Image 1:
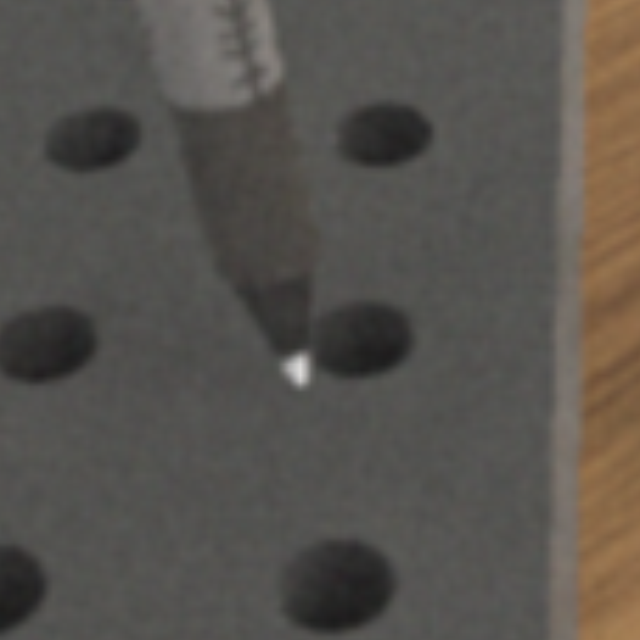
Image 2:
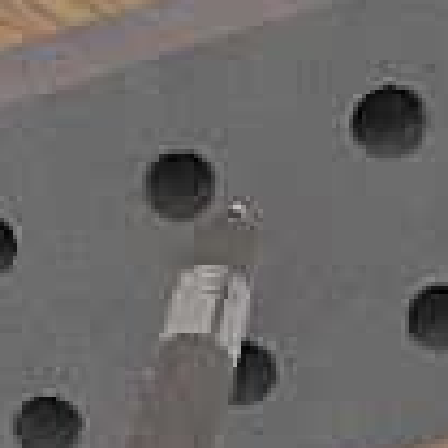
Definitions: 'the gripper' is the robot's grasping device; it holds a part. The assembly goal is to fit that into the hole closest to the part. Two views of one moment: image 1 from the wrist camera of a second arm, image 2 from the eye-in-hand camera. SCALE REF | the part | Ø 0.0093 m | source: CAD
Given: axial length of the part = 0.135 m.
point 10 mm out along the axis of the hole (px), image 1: (346, 256)
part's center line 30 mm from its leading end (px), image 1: (220, 73)
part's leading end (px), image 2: (236, 208)
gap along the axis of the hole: 1.1 mm
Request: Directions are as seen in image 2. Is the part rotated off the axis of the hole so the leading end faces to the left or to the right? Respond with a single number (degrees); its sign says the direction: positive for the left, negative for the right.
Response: -7
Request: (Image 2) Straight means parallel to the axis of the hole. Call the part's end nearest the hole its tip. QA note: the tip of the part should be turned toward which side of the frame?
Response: Left
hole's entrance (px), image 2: (180, 186)
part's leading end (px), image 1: (299, 381)
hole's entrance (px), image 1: (361, 339)
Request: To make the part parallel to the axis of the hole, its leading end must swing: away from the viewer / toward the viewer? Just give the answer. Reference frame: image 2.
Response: away
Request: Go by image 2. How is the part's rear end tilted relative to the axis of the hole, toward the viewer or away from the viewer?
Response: away
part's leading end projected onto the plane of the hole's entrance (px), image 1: (301, 389)
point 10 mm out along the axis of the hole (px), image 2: (180, 206)
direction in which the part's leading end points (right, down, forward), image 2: [0.19, -0.48, 0.86]
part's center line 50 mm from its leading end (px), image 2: (190, 377)
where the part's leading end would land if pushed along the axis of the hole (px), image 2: (235, 205)
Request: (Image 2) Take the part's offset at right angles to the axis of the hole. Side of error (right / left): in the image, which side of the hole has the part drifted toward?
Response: Right
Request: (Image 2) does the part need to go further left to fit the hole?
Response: yes
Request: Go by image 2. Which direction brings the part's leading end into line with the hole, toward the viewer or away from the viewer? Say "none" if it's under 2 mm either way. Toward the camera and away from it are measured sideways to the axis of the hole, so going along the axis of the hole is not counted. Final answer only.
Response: toward
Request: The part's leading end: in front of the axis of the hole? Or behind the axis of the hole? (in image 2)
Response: behind
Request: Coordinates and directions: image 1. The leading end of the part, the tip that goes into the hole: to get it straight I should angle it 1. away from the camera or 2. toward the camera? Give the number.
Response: 1
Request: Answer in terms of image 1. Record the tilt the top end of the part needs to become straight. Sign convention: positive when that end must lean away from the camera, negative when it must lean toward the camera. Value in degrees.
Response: -9°
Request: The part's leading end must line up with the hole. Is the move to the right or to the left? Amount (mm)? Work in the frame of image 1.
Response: right, 6.2 mm
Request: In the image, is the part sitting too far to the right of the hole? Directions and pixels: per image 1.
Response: No
